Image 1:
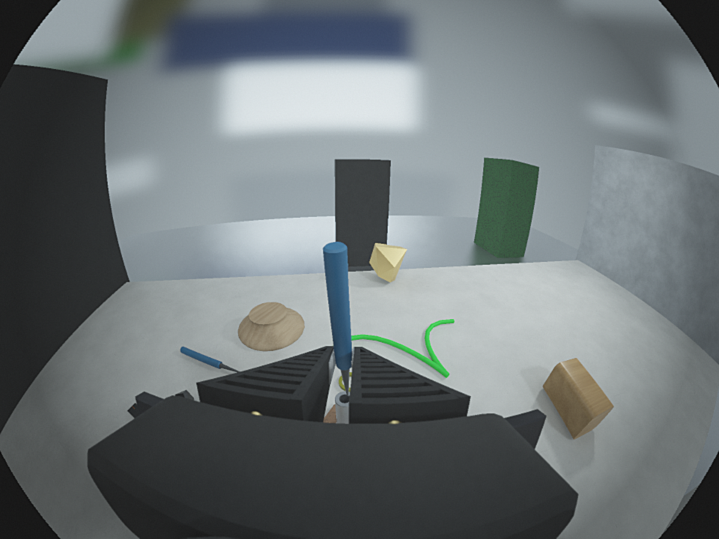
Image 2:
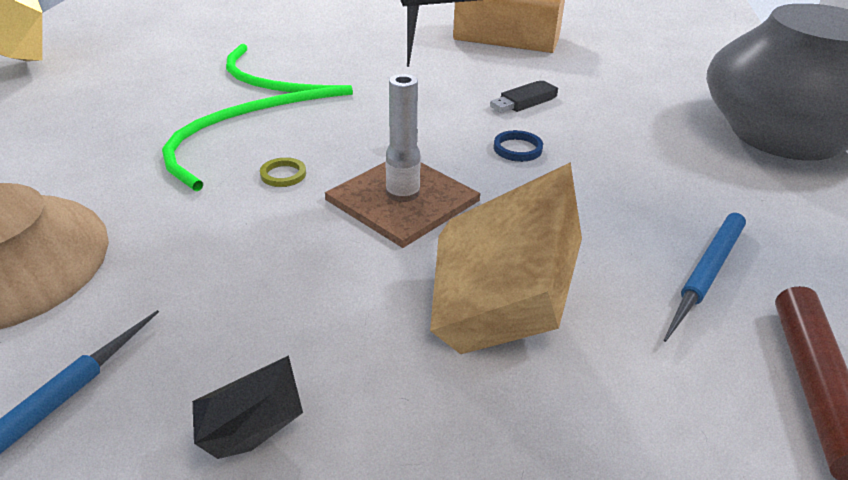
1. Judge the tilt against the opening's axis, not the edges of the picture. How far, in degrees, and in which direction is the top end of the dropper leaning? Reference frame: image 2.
4° to the right
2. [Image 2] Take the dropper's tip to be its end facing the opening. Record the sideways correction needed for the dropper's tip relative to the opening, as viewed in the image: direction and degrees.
Right, 4°
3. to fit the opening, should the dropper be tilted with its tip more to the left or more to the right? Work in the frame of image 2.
right
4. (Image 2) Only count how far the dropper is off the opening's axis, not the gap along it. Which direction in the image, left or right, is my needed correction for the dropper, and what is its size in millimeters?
Left, 2.2 mm
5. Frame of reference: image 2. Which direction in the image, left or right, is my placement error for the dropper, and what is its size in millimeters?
Right, 2.2 mm
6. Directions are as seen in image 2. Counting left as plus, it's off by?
-2.2 mm
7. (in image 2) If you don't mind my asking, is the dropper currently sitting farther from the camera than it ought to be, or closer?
farther
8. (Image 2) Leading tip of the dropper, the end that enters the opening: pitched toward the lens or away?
Away
